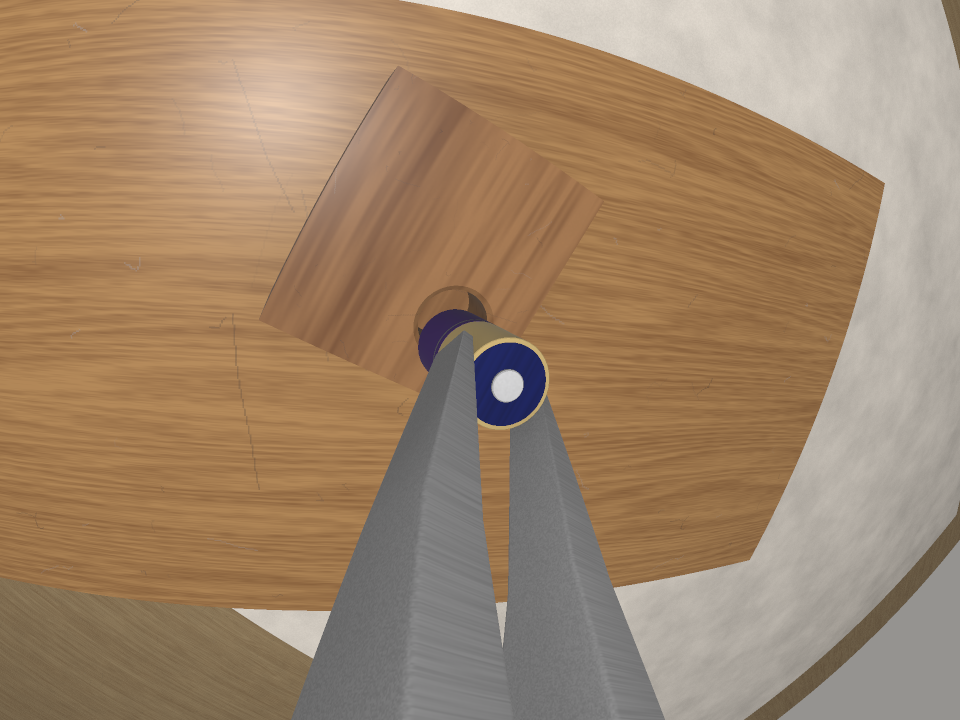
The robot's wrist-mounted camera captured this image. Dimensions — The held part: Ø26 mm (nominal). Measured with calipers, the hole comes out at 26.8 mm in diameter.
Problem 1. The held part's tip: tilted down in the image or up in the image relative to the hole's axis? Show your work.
Tip at [453, 345]
50 mm back along its center line: [506, 385]
If it were straight, that would be at [494, 410]
The difference has a component of 22.4 px up in the image
At about 3.31 px/mm, that's 22.4 / 3.31 = 6.8 mm
Its rear end leans asin(6.8 / 50) = 8° that way, so its tip points down in the image
Answer: down
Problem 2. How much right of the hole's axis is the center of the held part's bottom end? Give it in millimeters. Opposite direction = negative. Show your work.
Tip at [453, 345], hole at [454, 325]
Gap along the axis ≈ 11.1 mm
Pushed straight in, it lands at [447, 334]
Its miss has a component of 7.3 px left
Scale that way ≈ 2.63 px/mm
Offset = 7.3 / 2.63 = 2.8 mm
Answer: -2.8
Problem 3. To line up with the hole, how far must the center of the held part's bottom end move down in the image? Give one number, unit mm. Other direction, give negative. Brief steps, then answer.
Tip at [453, 345], hole at [454, 325]
Gap along the axis ≈ 11.1 mm
Pushed straight in, it lands at [447, 334]
Its miss has a component of 8.5 px down in the image
Scale that way ≈ 2.53 px/mm
Offset = 8.5 / 2.53 = 3.4 mm
Answer: -3.4
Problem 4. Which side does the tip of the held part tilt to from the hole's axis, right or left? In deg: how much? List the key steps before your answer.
Tip at [453, 345]
50 mm back along its center line: [506, 385]
If it were straight, that would be at [494, 410]
The difference has a component of 12.3 px right
At about 3.58 px/mm, that's 12.3 / 3.58 = 3.4 mm
Its rear end leans asin(3.4 / 50) = 4° that way, so its tip points left
Answer: left, 4°
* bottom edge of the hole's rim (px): [454, 358]
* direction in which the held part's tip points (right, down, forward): [-0.33, -0.24, 0.91]
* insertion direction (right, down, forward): [-0.27, -0.38, 0.89]
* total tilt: 9°
